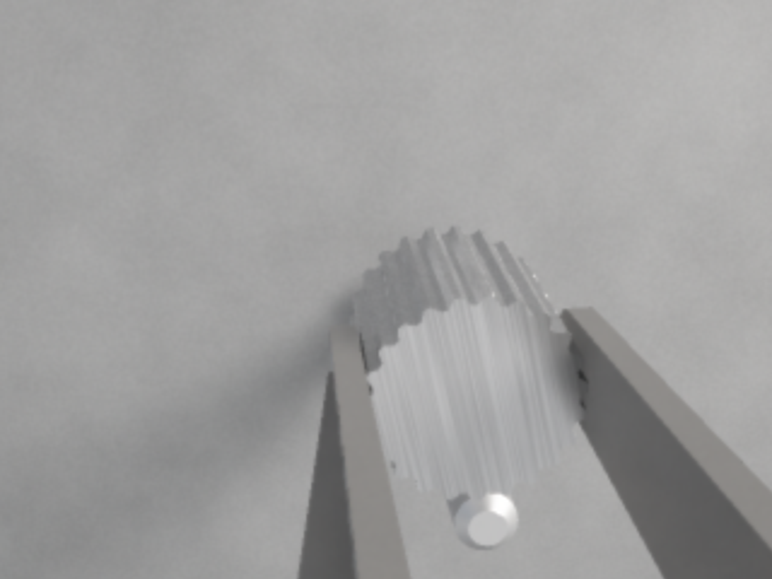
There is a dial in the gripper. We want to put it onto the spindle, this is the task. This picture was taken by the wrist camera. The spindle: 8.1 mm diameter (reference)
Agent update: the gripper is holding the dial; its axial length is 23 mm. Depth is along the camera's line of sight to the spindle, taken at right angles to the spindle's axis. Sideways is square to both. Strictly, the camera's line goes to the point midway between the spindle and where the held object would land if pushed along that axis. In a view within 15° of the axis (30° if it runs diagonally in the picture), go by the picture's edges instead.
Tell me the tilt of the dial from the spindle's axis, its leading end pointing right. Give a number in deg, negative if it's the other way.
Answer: 1.1

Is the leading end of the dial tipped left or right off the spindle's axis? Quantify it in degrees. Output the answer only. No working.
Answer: Right, 1.1°

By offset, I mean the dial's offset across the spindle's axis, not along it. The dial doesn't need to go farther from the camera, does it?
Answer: Yes, it does.

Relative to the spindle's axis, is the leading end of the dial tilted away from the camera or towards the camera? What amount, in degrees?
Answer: Towards, 2.3°

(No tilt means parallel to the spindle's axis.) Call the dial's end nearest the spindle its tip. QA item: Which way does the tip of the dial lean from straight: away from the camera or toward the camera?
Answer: The tip leans 2.3° toward the camera.

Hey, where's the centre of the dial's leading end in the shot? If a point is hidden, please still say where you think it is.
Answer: (445, 318)

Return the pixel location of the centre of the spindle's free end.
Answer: (488, 528)

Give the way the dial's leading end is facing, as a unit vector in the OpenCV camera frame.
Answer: [-0.01, -0.41, 0.91]

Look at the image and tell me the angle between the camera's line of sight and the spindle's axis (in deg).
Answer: 30.5°

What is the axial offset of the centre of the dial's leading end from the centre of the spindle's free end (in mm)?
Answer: 2.2 mm

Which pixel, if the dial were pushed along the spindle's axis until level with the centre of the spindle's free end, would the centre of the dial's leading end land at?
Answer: (443, 312)

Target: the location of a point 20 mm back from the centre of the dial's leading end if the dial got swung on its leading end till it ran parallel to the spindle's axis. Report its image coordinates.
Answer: (473, 383)
